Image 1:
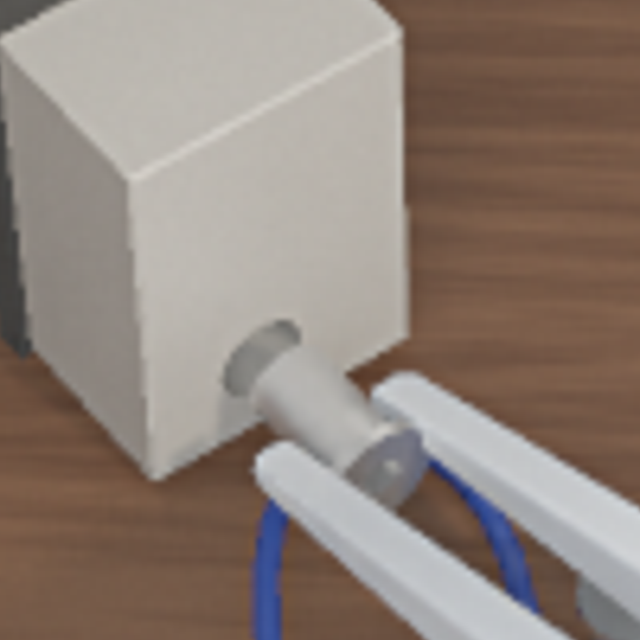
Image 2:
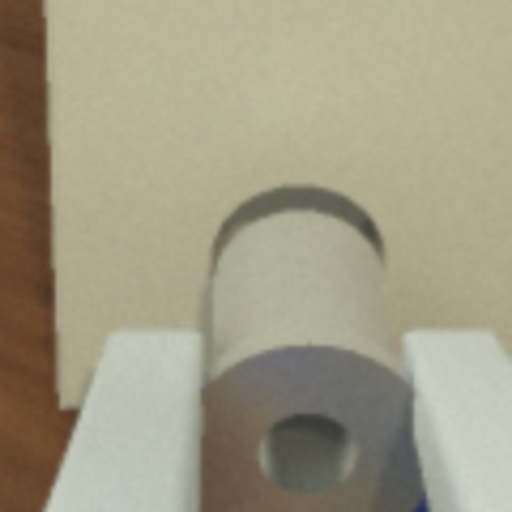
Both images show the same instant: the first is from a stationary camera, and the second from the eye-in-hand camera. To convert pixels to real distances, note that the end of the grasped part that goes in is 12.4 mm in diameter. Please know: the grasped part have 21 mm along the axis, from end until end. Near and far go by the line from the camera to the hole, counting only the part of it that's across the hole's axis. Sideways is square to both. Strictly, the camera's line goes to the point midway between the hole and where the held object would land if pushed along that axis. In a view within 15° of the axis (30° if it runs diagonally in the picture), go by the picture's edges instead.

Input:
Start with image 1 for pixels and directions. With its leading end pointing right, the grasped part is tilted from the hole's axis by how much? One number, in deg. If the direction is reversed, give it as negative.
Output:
0.0

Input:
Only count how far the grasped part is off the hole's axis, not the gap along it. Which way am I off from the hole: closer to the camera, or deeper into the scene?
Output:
Closer to the camera.
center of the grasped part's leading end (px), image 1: (288, 380)
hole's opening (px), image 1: (261, 358)
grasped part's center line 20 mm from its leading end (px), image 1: (375, 473)
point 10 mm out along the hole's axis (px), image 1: (304, 404)
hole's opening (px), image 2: (298, 262)
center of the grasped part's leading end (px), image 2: (298, 285)
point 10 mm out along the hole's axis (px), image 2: (301, 333)
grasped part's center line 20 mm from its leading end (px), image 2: (306, 443)
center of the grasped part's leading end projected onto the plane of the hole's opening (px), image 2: (296, 241)
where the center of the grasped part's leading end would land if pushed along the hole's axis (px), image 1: (260, 350)
